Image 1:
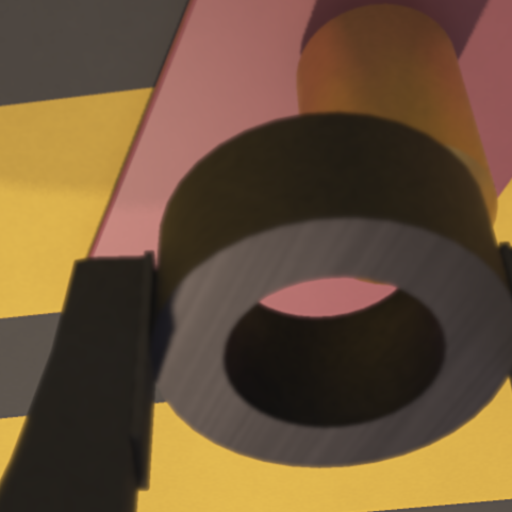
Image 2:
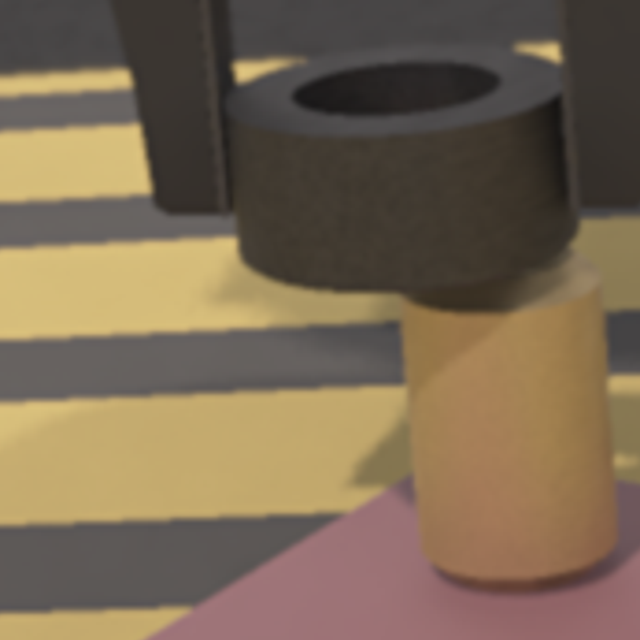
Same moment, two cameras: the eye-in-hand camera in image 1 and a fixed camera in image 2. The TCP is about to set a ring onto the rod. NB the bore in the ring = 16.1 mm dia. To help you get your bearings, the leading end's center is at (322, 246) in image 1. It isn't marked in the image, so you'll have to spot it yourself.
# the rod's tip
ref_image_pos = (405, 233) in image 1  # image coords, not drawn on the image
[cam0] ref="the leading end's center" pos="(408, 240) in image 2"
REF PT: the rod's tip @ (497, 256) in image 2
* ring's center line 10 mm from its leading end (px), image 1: (332, 337)
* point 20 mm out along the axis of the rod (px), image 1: (442, 428)
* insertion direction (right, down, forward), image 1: [-0.02, -0.70, 0.72]
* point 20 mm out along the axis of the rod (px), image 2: (478, 0)
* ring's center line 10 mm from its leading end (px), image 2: (398, 114)
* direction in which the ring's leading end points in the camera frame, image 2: [0.09, 0.97, 0.24]
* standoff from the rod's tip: 0.1 cm
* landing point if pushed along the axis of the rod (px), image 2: (409, 257)
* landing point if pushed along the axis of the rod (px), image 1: (321, 235)

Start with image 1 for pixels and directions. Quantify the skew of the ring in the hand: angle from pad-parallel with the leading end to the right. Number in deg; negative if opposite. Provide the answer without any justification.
0

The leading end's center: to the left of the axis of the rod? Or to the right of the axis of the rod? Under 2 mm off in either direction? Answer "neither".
left

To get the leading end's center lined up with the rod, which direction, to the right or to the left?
right

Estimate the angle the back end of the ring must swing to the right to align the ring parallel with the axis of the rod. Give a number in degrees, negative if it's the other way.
0

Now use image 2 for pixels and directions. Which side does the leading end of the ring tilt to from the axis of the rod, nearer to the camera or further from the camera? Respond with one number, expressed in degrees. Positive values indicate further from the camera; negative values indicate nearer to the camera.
0

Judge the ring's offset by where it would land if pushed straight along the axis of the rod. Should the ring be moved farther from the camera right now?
No

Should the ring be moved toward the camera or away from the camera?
toward the camera
